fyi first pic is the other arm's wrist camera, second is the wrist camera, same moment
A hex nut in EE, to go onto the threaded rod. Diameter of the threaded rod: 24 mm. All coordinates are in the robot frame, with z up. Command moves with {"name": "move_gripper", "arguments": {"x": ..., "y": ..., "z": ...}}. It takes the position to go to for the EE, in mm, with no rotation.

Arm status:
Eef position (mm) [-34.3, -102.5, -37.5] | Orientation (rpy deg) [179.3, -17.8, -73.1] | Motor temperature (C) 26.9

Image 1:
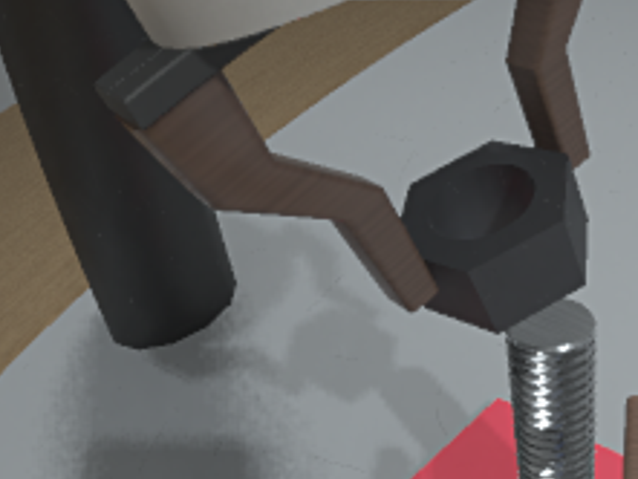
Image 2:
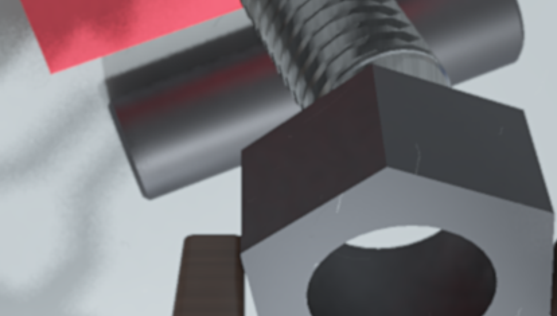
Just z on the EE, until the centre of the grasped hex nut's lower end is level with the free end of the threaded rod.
{"name": "move_gripper", "arguments": {"x": -34.3, "y": -102.5, "z": -57.4}}

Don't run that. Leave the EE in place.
{"name": "move_gripper", "arguments": {"x": -34.3, "y": -102.5, "z": -37.5}}
